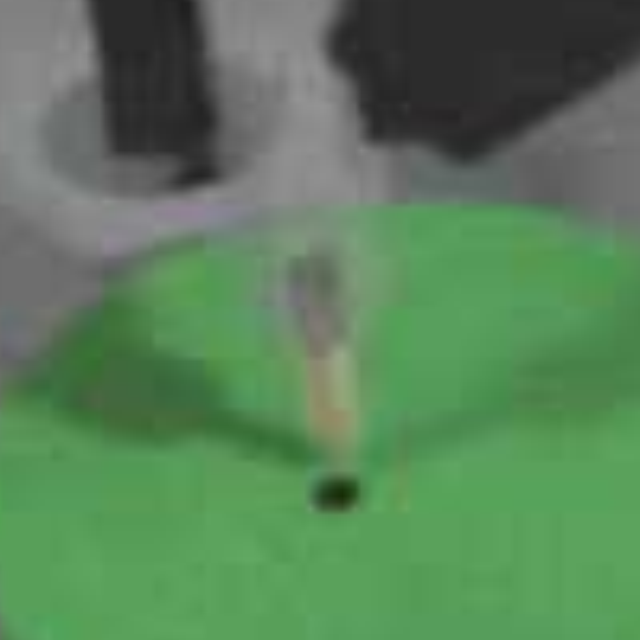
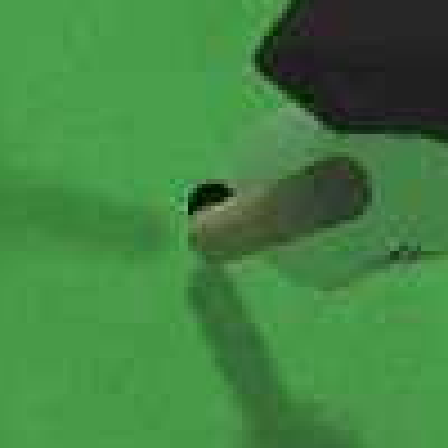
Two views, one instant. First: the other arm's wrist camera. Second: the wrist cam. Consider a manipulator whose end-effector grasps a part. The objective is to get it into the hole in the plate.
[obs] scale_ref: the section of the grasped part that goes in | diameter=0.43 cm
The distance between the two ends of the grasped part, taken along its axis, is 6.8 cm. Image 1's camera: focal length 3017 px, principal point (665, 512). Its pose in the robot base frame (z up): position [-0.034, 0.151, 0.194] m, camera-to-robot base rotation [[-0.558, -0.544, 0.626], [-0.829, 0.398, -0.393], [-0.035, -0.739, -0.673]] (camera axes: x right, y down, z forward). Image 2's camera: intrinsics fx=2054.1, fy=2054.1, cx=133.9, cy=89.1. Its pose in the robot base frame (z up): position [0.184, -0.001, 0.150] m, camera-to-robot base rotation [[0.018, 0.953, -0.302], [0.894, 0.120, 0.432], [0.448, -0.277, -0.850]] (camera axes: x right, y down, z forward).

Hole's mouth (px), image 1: (336, 493)
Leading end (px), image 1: (336, 435)
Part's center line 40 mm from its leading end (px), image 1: (275, 36)
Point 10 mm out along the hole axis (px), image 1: (323, 405)
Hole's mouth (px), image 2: (215, 210)
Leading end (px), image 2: (213, 237)
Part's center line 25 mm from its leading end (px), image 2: (406, 164)
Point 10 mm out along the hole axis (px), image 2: (284, 178)
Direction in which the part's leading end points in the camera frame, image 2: [-0.44, 0.24, 0.86]
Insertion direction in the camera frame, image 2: [-0.45, 0.28, 0.85]
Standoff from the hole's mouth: 3 mm
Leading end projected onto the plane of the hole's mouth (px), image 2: (190, 247)
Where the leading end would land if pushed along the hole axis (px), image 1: (341, 465)

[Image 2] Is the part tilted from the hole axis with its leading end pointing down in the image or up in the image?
Up

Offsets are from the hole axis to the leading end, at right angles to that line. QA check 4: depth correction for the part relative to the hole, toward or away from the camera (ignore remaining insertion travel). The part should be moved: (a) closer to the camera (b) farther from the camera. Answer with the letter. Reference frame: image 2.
b

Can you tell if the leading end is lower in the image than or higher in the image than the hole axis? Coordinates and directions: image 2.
Lower

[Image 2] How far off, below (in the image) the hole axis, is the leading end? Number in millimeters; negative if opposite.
+2
